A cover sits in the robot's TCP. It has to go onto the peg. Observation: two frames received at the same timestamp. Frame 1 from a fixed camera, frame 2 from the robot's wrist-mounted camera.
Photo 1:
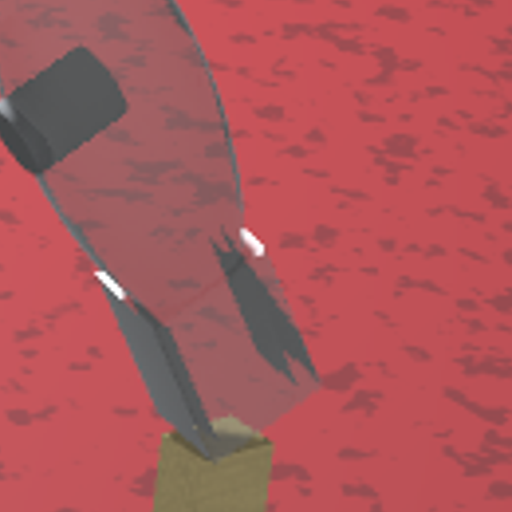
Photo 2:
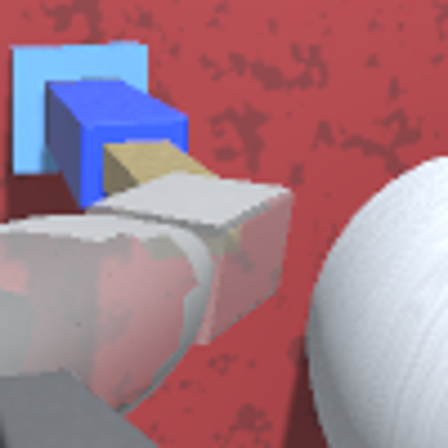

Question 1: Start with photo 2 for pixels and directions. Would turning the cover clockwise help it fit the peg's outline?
No.
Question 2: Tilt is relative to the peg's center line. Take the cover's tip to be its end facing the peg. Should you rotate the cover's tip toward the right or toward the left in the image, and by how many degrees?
Toward the left, 31°
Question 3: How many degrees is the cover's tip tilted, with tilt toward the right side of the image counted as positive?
31°
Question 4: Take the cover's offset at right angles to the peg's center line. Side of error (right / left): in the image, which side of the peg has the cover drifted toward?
Right
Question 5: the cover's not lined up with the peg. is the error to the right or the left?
to the right
